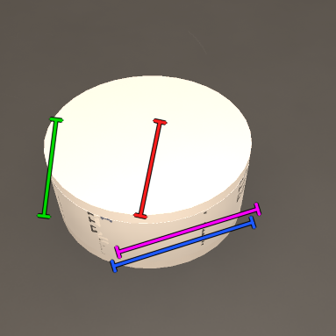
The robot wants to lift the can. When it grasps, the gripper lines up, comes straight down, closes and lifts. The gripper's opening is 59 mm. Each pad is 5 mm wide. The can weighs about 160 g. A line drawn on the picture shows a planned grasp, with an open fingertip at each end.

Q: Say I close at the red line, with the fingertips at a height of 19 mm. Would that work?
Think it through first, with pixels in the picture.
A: Open fingertips: [140, 215] and [159, 121]
Way in: a finger hits the can at [154, 92].
Answer: No.
